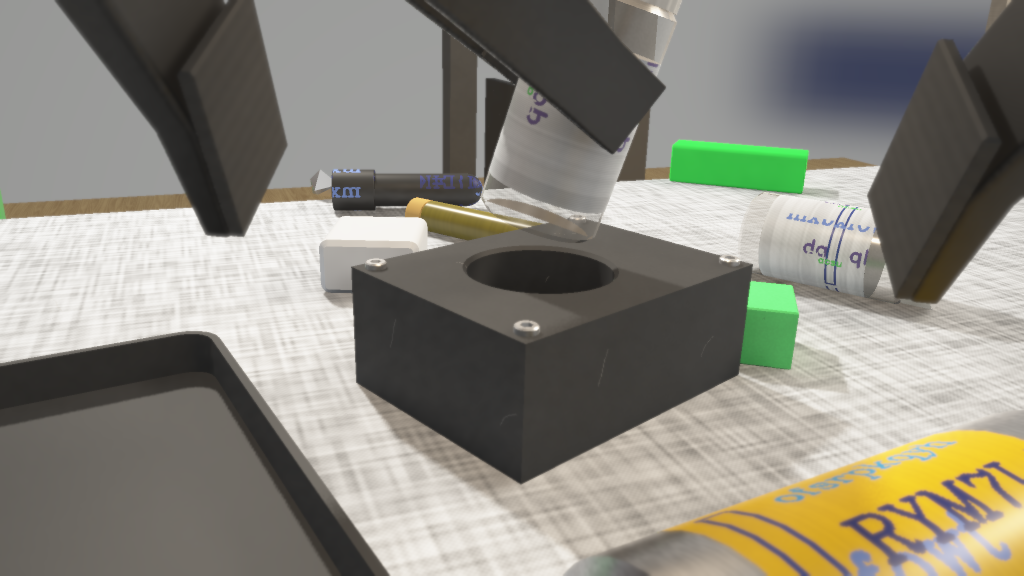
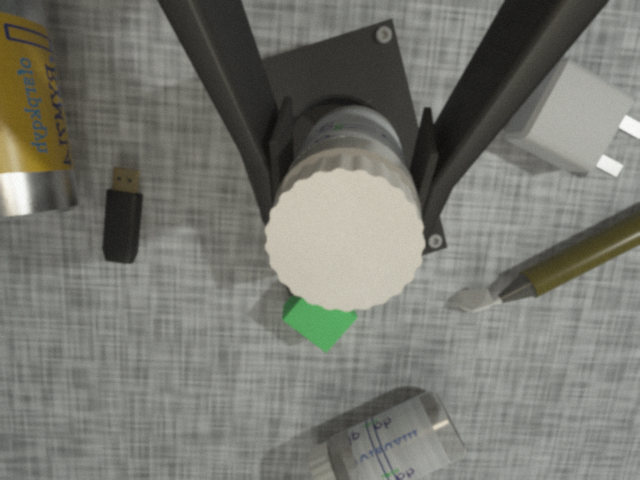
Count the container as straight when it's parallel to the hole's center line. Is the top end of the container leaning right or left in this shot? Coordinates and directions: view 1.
Right.

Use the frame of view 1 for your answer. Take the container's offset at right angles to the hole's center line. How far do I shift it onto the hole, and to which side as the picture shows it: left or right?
2 mm to the right

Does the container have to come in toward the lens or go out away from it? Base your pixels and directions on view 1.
in

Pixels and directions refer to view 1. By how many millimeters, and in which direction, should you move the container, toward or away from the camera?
4 mm toward the camera

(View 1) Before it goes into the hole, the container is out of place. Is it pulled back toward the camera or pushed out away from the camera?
Pushed out
